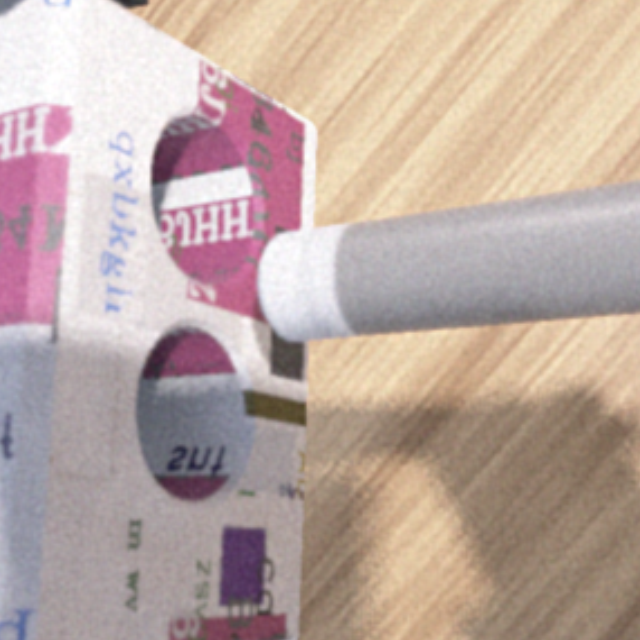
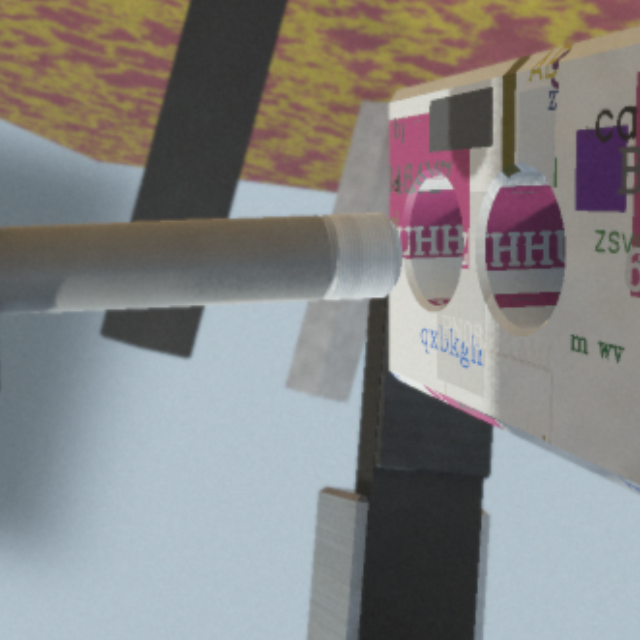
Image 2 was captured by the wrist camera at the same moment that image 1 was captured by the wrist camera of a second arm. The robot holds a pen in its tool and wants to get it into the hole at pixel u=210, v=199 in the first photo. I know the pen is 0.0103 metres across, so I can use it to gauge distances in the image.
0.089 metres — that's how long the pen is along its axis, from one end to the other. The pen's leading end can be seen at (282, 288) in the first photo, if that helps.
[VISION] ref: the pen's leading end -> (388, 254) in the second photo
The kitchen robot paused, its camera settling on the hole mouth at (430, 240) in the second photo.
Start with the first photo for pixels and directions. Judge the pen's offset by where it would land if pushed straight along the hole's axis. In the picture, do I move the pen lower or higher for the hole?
Move it higher in the picture.
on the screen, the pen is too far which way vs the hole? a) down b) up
a
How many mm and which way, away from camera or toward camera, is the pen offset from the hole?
4 mm toward the camera.
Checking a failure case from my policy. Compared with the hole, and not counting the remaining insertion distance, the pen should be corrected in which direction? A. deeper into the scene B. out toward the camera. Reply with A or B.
A
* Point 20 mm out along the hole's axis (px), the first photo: (382, 168)
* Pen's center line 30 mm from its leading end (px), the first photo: (594, 252)
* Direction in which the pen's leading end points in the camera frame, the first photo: [-0.82, 0.06, 0.57]
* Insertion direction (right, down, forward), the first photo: [-0.82, 0.06, 0.57]
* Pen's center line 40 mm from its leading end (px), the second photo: (59, 268)
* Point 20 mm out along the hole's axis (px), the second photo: (282, 246)
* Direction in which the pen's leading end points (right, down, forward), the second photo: [1.00, -0.04, 0.08]
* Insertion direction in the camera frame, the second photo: [1.00, -0.04, 0.08]
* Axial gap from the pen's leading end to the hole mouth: 10 mm
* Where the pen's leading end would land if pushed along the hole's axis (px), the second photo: (467, 251)
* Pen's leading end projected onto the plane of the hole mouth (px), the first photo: (200, 298)
